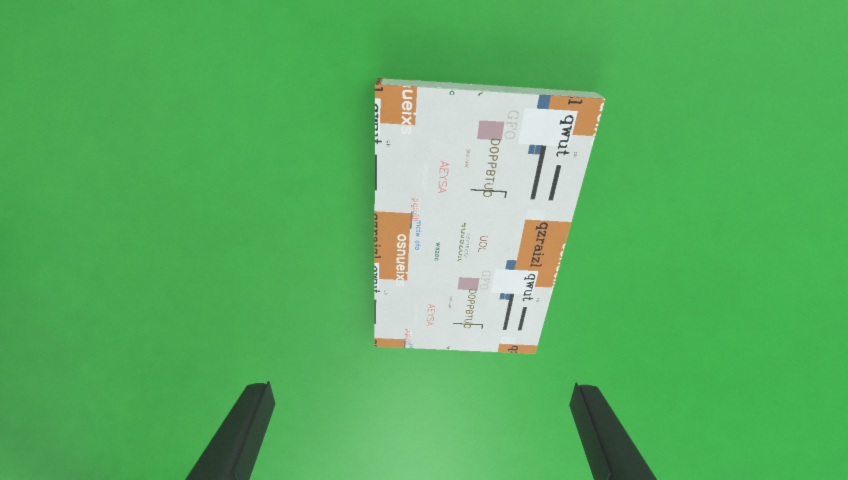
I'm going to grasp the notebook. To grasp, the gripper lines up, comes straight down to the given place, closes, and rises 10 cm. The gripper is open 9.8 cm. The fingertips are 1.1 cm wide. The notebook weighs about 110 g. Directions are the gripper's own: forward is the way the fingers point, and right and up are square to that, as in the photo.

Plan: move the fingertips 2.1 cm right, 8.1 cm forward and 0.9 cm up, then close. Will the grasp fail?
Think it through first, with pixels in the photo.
Open fingertips: (364, 238) and (570, 239)
Their height above the table: 0.5 cm
Way in: clear.
The fingers overlap it by 0.7 cm from their tips.
Width at the pads: 8.8 cm
Once gripped, the pads press on it head-on.
Weight: about 110 g
Center of mass: (468, 237), 0.3 cm horizontally from the middle of where it's gripped
The pads can hold that.
Answer: No
